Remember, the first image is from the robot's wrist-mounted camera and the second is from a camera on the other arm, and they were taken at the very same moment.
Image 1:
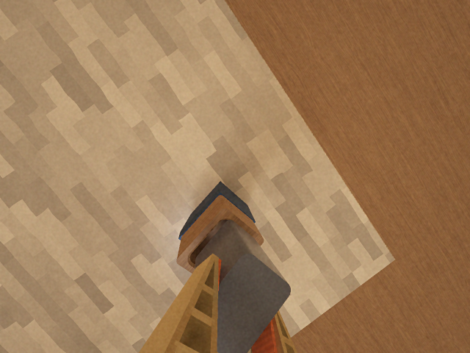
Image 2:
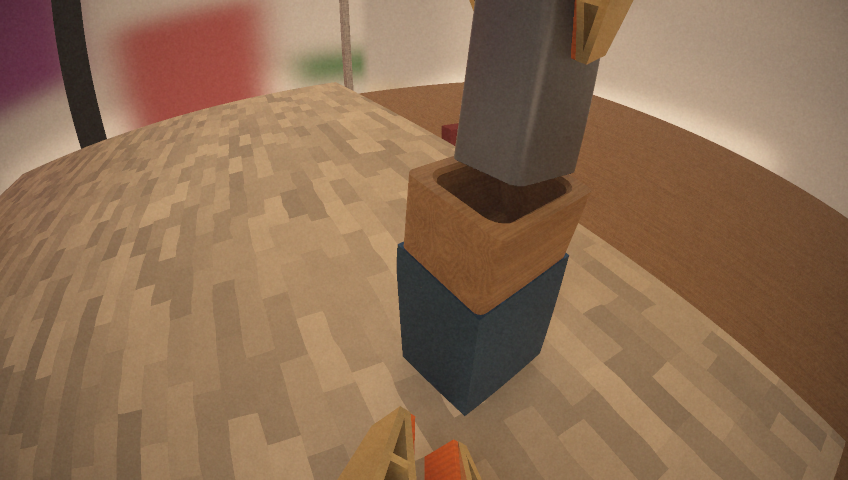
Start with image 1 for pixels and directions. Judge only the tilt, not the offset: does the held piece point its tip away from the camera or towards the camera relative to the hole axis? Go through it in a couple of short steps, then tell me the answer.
Tip at (226, 250)
50 mm back along its center line: (235, 283)
If it were straight, that would be at (236, 296)
The difference has a component of 12.2 px towards the camera
At about 1.37 px/mm, that's 12.2 / 1.37 = 8.9 mm
Its tail end leans asin(8.9 / 50) = 10° that way, so its tip points away from the camera
Answer: away
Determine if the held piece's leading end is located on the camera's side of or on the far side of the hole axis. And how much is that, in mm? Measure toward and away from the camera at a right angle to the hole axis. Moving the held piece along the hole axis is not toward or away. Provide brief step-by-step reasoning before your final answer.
Image 1: tip at (226, 250), hole at (221, 250)
Image 2: tip at (517, 164), hole at (506, 179)
Let g be the gap along the axis, d the offset away from image 1's camera, and s the offset to the right in image 1
s ≈ 4.2 mm
In image 1 it looks 1.1 mm out along the axis: 0.54 g + 0.84 d - 0.02 s = 1.1
In image 2 it looks 7.6 mm out along the axis: 0.87 g - 0.46 d + 0.16 s = 7.6
Solving: g = 6.5 mm, d = -2.8 mm
Answer: camera's side, 2.8 mm
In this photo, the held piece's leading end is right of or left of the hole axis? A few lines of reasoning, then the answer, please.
Tip at (226, 250), hole at (221, 250)
Gap along the axis ≈ 6.5 mm
Pushed straight in, it lands at (225, 246)
Its miss has a component of 4.6 px right
Scale that way ≈ 1.11 px/mm
Offset = 4.6 / 1.11 = 4.1 mm
Answer: right
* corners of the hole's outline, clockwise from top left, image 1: (224, 217), (255, 241), (218, 282), (186, 260)
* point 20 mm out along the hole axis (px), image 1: (224, 264)
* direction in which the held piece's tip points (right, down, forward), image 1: [-0.17, 0.01, 0.99]
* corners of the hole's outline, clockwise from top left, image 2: (430, 174), (509, 148), (573, 186), (500, 224)
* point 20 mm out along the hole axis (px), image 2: (516, 137)
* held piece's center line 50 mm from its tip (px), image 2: (539, 46)
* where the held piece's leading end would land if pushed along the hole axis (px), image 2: (514, 177)
